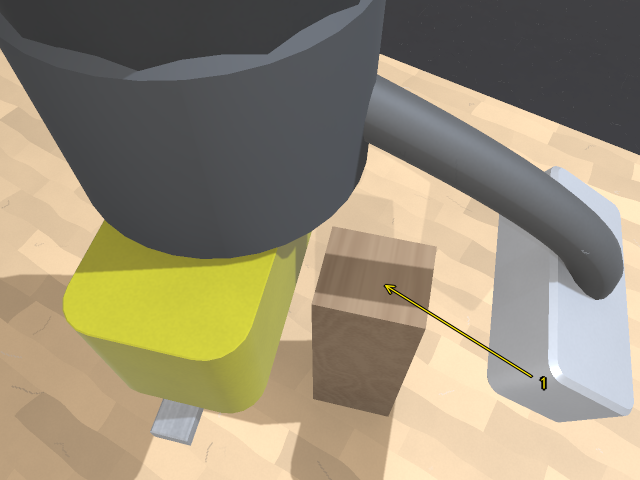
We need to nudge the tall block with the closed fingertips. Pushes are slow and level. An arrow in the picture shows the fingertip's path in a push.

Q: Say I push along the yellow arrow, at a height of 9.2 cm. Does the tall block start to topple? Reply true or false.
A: true
